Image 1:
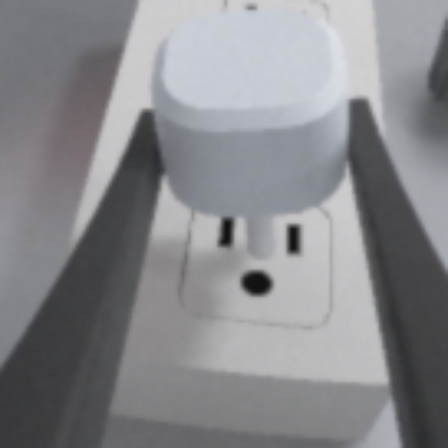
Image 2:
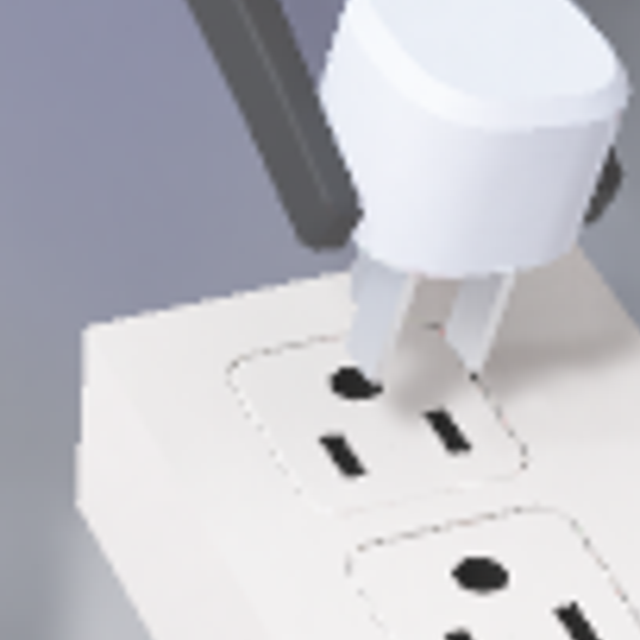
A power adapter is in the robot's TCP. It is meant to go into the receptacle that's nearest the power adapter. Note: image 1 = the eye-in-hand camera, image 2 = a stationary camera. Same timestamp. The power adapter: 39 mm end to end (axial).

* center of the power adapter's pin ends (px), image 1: [261, 225]
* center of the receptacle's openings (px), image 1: [258, 257]
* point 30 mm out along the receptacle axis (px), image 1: [282, 151]
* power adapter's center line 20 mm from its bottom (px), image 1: [255, 146]
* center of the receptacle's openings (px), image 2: [376, 415]
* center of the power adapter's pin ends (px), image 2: [390, 332]
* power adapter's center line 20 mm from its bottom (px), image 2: [442, 180]
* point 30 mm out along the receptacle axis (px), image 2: [403, 191]
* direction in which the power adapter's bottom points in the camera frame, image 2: [-0.20, 0.67, 0.71]
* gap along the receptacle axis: 10.8 mm
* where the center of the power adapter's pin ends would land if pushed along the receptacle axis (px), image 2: [381, 410]
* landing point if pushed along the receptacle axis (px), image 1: [254, 259]
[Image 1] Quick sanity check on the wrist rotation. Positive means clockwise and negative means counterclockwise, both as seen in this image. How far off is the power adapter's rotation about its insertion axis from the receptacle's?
-4°
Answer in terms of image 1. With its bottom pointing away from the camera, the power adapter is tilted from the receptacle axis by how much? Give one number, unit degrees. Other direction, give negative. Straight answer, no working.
-1
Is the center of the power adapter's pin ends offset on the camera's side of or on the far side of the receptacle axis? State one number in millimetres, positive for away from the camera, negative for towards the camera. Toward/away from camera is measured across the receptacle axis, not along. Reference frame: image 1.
-0.8
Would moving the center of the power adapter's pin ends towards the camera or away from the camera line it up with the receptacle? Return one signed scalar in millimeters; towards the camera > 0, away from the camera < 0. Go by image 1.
-0.8
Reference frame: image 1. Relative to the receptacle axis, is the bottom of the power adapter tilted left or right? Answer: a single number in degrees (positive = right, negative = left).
+11
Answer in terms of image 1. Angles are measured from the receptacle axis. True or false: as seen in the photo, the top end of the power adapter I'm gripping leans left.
True
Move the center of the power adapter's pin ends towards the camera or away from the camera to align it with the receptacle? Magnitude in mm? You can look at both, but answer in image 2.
1.0 mm towards
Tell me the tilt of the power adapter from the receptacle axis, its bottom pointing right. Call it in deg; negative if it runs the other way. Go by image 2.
-10
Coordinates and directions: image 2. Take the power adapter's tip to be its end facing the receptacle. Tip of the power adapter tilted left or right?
Left
